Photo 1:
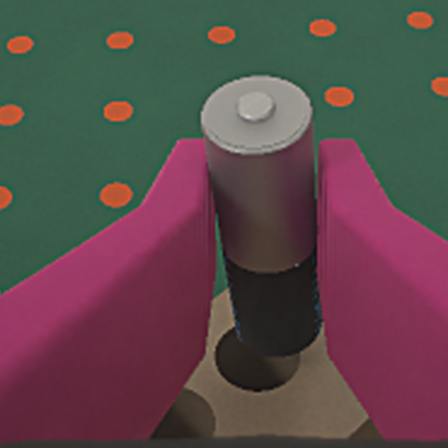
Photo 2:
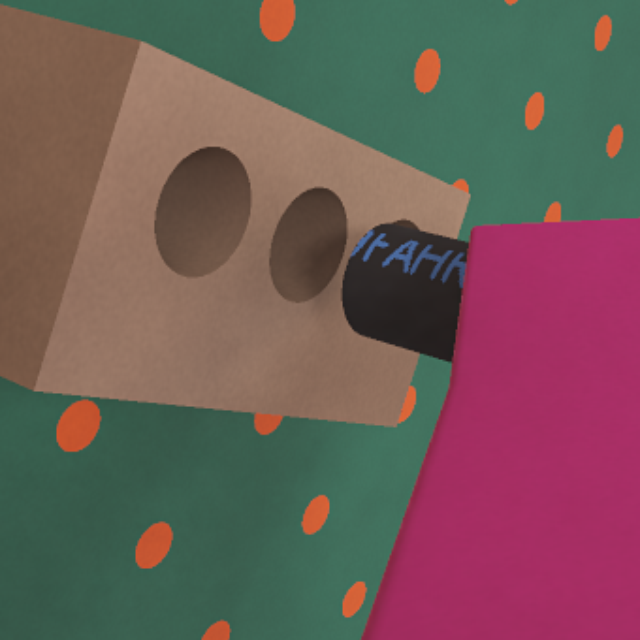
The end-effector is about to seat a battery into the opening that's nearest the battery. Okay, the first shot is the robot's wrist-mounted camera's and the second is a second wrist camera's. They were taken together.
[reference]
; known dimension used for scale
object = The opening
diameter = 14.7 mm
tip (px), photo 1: [278, 322]
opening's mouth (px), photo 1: [257, 355]
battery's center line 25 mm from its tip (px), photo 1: [268, 231]
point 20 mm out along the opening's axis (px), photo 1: [256, 291]
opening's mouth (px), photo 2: [309, 245]
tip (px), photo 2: [377, 279]
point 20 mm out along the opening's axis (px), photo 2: [442, 289]
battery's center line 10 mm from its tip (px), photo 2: [443, 297]
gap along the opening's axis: 8.6 mm
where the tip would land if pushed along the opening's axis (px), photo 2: [322, 261]
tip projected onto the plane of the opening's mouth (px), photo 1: [278, 348]
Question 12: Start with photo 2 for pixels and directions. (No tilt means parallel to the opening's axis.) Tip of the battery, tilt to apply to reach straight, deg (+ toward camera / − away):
3°
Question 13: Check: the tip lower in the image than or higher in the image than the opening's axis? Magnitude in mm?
1.4 mm lower
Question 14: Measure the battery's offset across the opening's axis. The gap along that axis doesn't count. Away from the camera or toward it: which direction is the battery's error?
Away from the camera.
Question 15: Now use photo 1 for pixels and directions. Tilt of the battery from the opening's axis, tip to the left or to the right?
right
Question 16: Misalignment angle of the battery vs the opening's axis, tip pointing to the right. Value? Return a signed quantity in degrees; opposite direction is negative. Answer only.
4
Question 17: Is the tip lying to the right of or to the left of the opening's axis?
right
